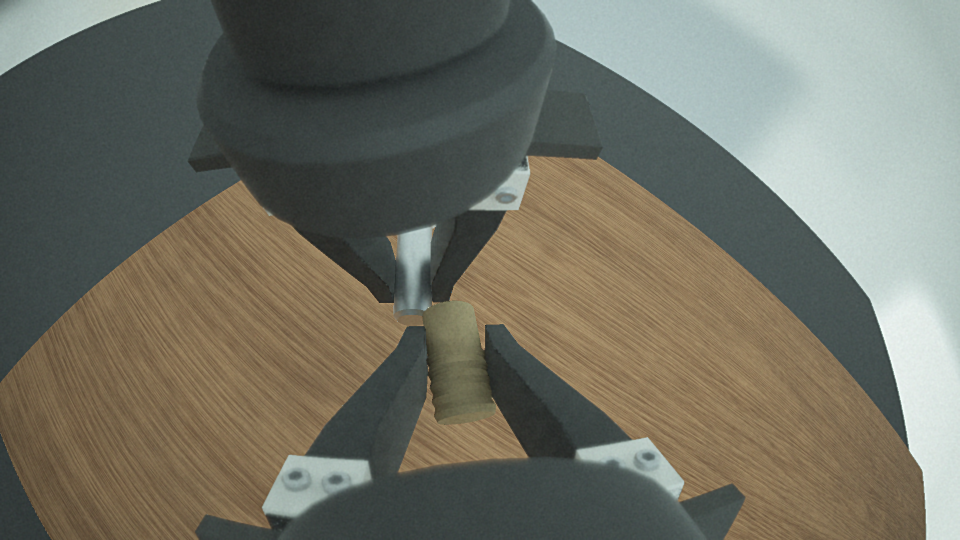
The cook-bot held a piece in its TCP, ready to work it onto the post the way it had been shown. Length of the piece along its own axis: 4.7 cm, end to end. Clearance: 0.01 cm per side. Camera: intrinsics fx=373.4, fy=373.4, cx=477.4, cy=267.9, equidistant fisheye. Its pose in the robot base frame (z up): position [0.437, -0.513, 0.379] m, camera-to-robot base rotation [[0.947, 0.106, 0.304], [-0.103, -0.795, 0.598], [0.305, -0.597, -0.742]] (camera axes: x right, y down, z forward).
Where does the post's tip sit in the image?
(412, 320)
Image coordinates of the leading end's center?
(448, 312)
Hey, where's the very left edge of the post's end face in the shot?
(397, 320)
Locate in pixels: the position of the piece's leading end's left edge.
(422, 315)
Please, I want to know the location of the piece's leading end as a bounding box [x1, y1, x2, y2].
[422, 300, 473, 324]
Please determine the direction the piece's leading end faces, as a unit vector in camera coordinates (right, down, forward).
[-0.18, -0.83, 0.52]
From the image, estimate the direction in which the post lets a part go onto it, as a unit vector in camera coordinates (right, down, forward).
[-0.06, -0.87, 0.49]
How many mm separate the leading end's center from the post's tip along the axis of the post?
1.6 mm
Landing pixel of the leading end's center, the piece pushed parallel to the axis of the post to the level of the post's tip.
(447, 309)
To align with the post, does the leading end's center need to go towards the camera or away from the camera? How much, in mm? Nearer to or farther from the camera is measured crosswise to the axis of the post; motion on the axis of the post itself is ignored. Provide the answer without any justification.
Away, 13.2 mm
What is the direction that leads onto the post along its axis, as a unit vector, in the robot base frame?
[0.00, 0.99, 0.14]
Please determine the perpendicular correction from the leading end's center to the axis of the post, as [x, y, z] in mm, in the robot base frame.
[-12.9, 2.3, -16.1]
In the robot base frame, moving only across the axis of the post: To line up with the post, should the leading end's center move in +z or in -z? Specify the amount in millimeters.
-z, 16.1 mm
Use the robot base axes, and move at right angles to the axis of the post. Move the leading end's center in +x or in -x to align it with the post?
-x
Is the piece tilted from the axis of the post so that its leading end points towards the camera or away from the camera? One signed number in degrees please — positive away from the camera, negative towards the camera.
4
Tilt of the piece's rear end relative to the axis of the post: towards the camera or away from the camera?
Towards
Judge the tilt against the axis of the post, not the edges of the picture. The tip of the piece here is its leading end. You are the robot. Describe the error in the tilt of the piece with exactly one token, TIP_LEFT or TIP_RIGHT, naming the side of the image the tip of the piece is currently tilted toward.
TIP_LEFT
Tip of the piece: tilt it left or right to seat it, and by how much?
Right by 7°
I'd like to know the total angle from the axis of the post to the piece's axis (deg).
8°
